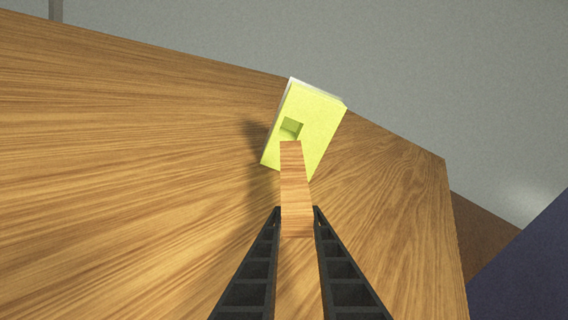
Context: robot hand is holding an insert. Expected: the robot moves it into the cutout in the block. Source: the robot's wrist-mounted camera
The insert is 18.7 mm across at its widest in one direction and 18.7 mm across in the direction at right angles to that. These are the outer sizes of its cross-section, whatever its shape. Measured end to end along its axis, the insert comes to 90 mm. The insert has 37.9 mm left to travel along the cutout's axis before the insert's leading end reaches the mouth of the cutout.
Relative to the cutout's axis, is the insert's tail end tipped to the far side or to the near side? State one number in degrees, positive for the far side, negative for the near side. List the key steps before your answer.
Tip at (290, 149)
50 mm back along its center line: (293, 185)
If it were straight, that would be at (289, 175)
The difference has a component of 9.9 px to the far side
At about 1.22 px/mm, that's 9.9 / 1.22 = 8.1 mm
Its tail end leans asin(8.1 / 50) = 9° that way, so its tip points to the near side
Answer: 9
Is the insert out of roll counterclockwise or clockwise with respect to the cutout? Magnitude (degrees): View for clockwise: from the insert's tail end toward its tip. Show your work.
Across its tip, its midline runs from (280, 150) to (300, 149)
Matched to the cutout, that would run from (280, 146) to (299, 152)
So it's rolled about 24° counterclockwise
Answer: 24 deg counterclockwise
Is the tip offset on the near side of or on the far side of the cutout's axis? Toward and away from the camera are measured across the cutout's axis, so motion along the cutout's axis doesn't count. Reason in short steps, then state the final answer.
Tip at (290, 149), cutout at (290, 129)
Gap along the axis ≈ 37.9 mm
Pushed straight in, it lands at (291, 136)
Its miss has a component of 6.9 px to the far side
Scale that way ≈ 0.93 px/mm
Offset = 6.9 / 0.93 = 7.4 mm
Answer: far side
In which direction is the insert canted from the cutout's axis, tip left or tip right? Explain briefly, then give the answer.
Tip at (290, 149)
50 mm back along its center line: (293, 185)
If it were straight, that would be at (289, 175)
The difference has a component of 4.9 px right
At about 1.39 px/mm, that's 4.9 / 1.39 = 3.5 mm
Its tail end leans asin(3.5 / 50) = 4° that way, so its tip points left
Answer: left
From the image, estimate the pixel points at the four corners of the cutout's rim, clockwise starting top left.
(284, 115), (304, 123), (295, 141), (276, 134)
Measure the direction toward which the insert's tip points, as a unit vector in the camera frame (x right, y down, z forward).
[-0.03, -0.55, 0.83]
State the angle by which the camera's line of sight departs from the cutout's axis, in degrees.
17
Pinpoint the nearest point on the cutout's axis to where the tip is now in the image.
(289, 141)
